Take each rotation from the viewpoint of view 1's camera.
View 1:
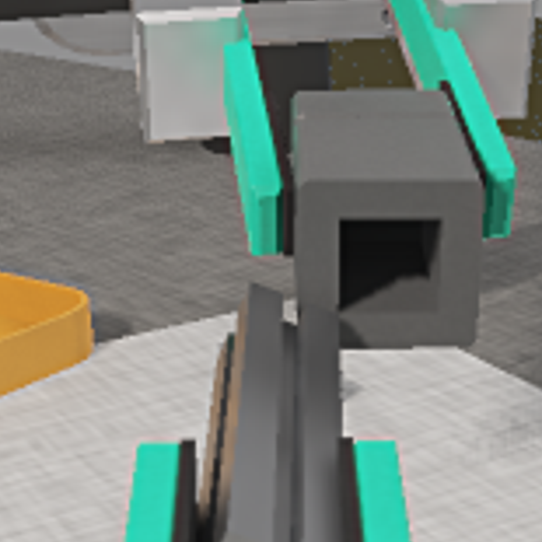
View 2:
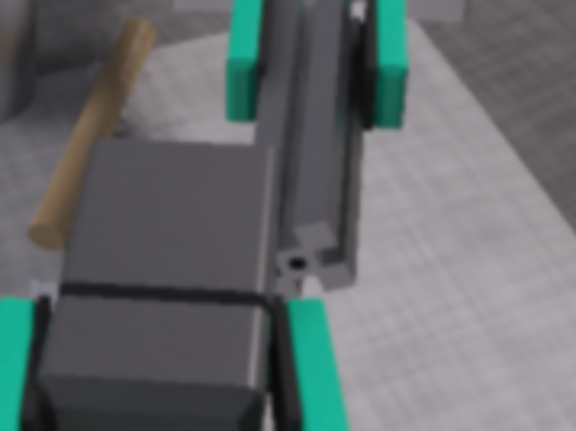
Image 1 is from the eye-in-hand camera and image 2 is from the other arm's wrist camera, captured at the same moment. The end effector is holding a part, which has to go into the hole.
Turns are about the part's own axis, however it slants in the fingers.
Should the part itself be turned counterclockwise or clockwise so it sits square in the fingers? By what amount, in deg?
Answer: 22° counterclockwise
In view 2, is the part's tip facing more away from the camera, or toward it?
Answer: Toward
